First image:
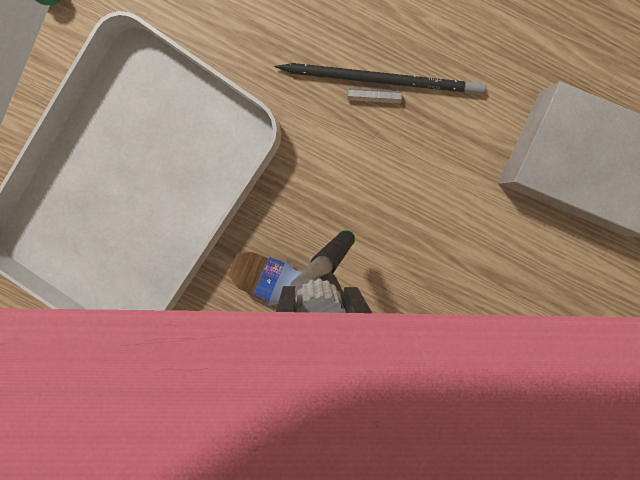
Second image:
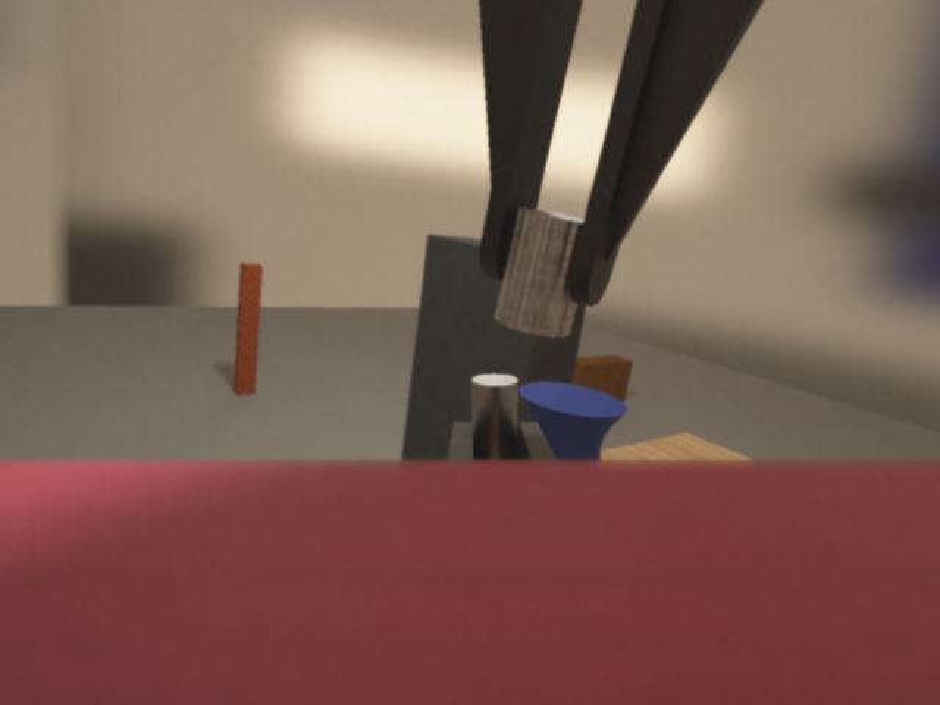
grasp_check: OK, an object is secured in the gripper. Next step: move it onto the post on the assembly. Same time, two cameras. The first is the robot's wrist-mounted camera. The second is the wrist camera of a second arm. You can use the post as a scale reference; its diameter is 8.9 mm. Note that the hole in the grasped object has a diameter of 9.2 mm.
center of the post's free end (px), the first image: (302, 289)
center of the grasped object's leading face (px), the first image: (318, 301)
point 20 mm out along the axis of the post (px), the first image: (287, 306)
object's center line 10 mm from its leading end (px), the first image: (319, 310)
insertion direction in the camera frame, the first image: [0.17, -0.13, 0.98]
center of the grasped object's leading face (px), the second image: (532, 325)
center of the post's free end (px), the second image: (495, 379)
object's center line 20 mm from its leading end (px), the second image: (556, 218)
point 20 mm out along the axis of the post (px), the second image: (496, 277)
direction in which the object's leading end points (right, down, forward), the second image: [-0.19, 0.94, 0.29]
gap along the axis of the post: 11.6 mm
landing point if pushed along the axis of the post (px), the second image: (530, 384)
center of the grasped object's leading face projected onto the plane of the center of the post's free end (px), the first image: (324, 292)
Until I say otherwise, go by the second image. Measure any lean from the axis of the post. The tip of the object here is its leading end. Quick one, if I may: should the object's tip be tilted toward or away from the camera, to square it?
Toward
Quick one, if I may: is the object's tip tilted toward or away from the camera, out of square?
Away
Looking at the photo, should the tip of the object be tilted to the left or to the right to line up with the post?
To the right.
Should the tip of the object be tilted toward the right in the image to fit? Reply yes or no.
yes
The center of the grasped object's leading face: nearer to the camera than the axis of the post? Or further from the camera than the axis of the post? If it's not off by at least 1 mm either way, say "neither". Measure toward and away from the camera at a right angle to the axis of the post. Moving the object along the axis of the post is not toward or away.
nearer
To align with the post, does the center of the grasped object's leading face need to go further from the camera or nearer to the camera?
further
